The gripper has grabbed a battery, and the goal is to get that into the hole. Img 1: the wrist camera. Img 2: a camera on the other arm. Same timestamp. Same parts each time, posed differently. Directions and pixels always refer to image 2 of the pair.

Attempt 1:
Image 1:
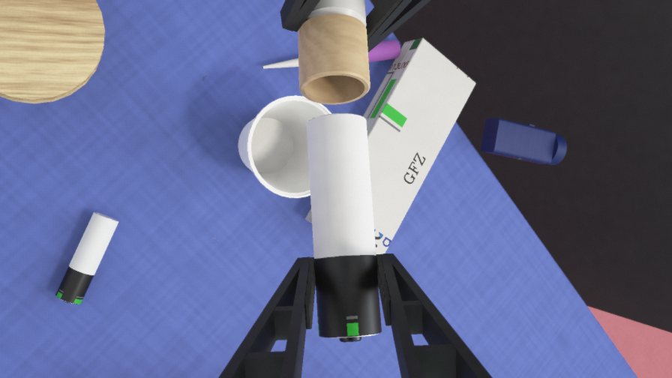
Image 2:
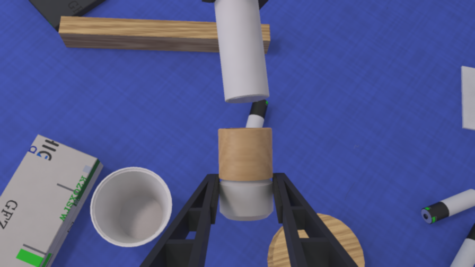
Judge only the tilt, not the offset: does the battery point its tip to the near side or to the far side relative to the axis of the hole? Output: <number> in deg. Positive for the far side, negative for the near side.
-6.1
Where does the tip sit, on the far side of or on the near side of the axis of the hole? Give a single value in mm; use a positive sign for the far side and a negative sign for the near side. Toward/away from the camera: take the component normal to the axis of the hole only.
-1.3
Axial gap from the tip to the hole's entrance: 9.1 mm

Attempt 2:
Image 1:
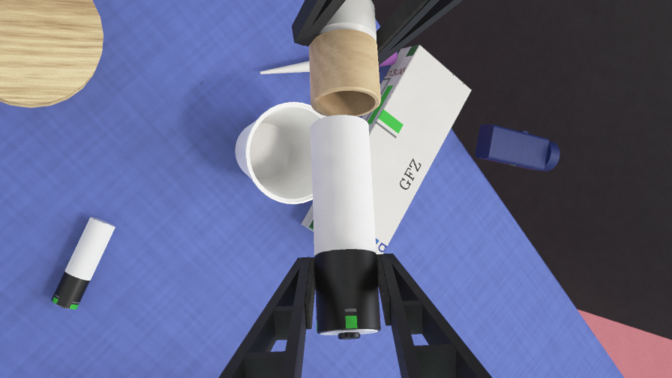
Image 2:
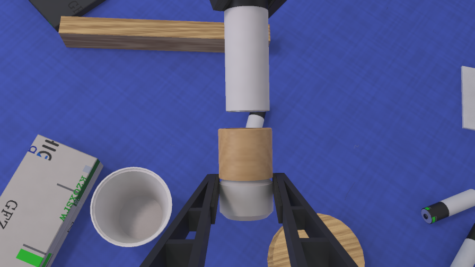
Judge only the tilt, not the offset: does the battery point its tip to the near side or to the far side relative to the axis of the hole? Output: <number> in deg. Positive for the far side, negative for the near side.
0.0
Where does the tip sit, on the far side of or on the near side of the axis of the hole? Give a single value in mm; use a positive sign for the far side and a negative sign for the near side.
+1.7
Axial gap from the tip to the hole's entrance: 5.3 mm

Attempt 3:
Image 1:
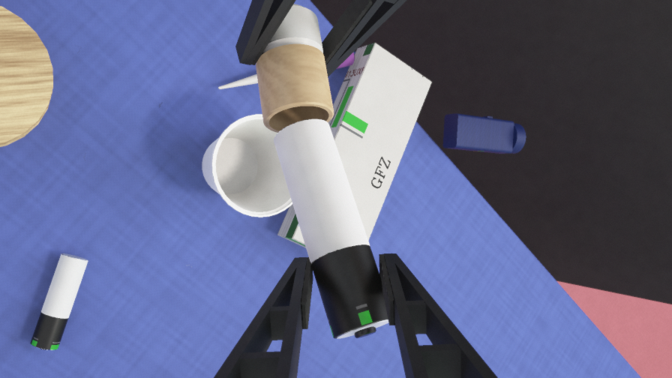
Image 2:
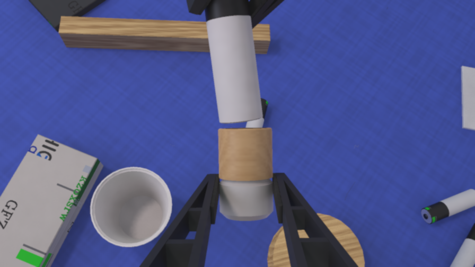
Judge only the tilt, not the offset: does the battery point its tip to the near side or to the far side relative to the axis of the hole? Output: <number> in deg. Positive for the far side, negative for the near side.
+5.4
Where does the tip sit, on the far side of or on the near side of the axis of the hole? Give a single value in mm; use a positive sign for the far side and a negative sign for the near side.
+1.7
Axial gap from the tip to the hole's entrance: 2.6 mm
